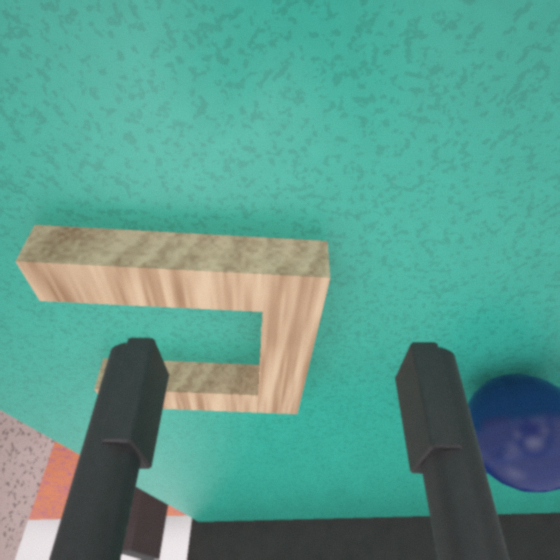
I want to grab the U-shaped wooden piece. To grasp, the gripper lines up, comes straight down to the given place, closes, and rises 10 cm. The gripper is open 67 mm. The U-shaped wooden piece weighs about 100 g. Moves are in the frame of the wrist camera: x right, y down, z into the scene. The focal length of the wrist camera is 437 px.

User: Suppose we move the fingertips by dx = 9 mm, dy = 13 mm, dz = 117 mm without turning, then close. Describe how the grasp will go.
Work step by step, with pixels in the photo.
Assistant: Open fingertips: (236, 343) and (358, 345)
Their height above the table: 7 mm
Way in: clear.
The fingers overlap it by 14 mm from their tips.
Width at the pads: 25 mm
Once gripped, the pads press on it head-on.
Weight: about 100 g
Center of mass: (218, 341), 36 mm horizontally from the middle of where it's gripped
The pads can hold that.
Answer: It's held firmly, and lifts cleanly.
